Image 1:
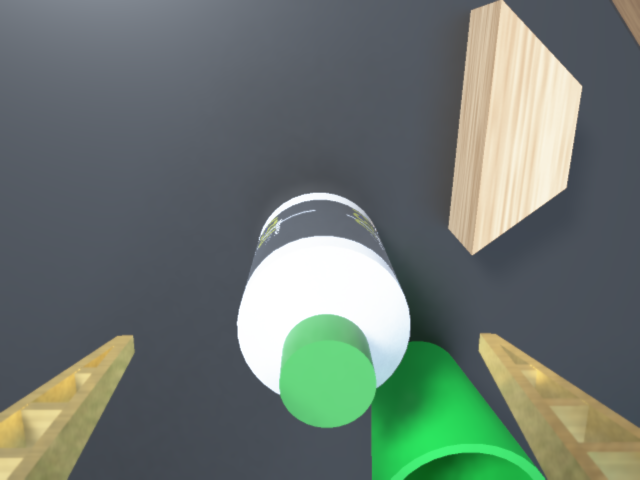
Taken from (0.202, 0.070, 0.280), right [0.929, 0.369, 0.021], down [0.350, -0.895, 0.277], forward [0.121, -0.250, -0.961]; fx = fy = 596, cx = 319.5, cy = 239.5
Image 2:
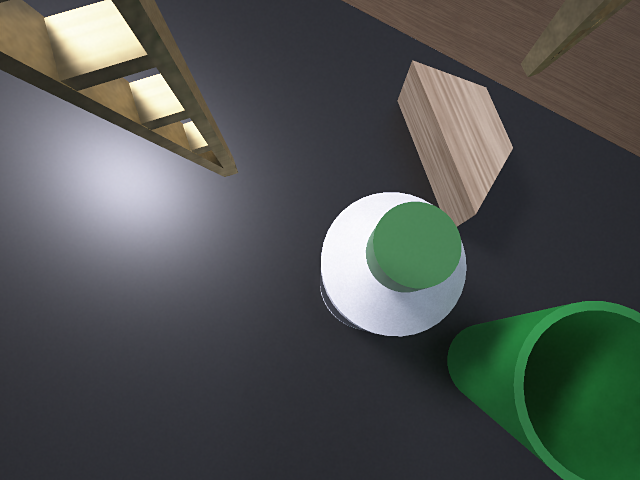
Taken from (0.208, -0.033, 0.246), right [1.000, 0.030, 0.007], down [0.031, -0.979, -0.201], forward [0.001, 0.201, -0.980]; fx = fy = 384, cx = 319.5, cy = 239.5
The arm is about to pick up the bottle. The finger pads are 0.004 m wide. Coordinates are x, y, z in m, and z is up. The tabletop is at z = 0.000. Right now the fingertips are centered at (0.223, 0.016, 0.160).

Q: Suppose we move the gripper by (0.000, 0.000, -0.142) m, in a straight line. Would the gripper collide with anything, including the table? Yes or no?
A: Yes
